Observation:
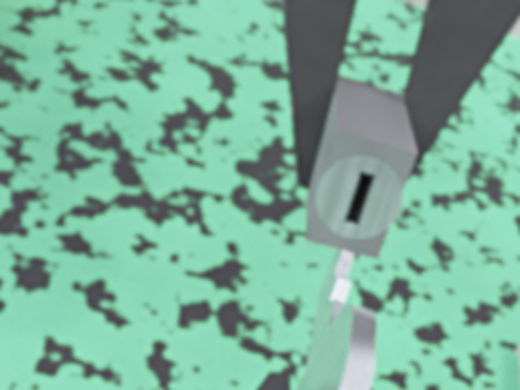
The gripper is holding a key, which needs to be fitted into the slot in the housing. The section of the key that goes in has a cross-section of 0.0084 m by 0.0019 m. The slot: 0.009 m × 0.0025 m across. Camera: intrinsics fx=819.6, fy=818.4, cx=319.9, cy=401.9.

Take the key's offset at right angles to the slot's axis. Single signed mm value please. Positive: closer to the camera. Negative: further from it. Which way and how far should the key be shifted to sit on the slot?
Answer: 1.7
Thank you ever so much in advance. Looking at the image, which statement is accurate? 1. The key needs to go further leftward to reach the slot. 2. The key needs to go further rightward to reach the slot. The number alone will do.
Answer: 2
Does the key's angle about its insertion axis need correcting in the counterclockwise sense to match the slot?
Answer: Yes.
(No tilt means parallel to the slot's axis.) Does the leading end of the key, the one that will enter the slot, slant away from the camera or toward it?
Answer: away
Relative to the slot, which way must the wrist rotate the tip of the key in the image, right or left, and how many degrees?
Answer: Left, 5 degrees
